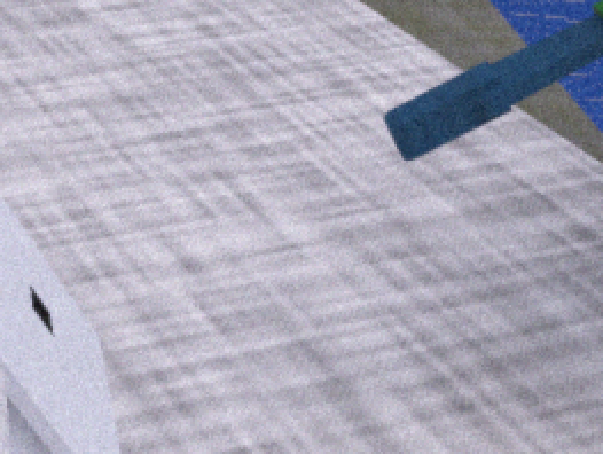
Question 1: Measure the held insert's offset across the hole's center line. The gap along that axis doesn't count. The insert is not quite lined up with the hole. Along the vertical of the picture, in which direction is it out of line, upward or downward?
Downward

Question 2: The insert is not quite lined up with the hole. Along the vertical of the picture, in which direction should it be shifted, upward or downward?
Upward
